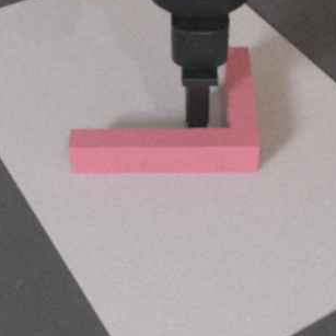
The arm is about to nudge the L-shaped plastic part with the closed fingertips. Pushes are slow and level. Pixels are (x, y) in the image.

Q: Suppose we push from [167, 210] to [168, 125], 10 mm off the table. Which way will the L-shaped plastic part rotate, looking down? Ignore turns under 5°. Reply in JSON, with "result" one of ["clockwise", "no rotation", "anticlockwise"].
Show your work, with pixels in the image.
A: In the image, it goes mostly up.
The center of mass is at [196, 127].
The push's line passes left of the center of mass.
Pushing up, left of the center of mass, turns it clockwise.
Answer: {"result": "clockwise"}
